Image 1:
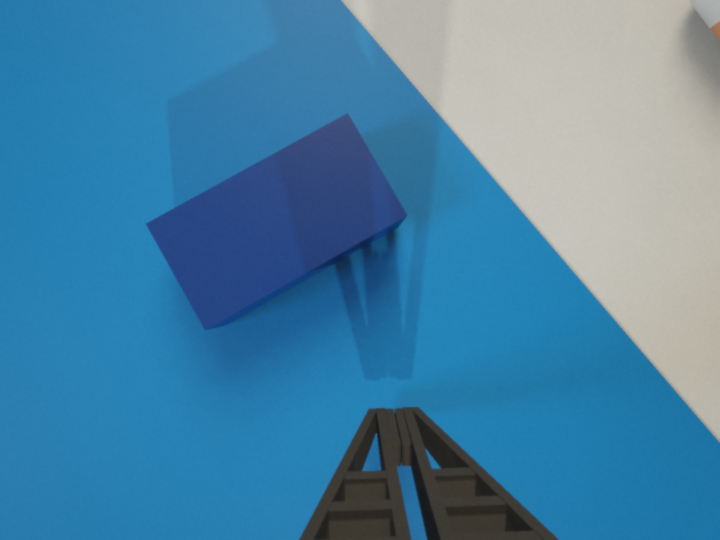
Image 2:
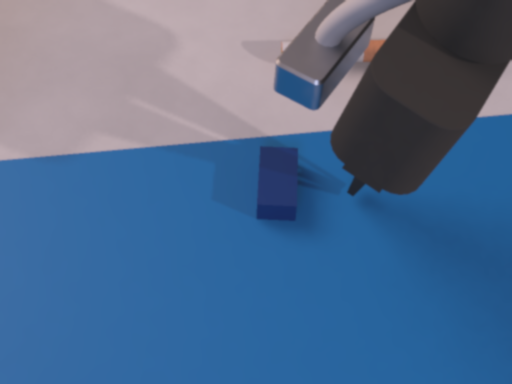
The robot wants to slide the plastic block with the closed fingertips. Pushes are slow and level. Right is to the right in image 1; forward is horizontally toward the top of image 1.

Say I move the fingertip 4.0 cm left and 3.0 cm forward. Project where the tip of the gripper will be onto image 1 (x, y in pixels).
(214, 285)

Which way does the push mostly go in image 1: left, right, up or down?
left

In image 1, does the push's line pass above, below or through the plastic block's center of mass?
Below it

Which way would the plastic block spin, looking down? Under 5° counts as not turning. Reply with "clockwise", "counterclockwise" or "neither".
clockwise

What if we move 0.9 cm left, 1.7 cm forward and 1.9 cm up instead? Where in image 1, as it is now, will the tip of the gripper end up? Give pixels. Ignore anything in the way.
(354, 352)
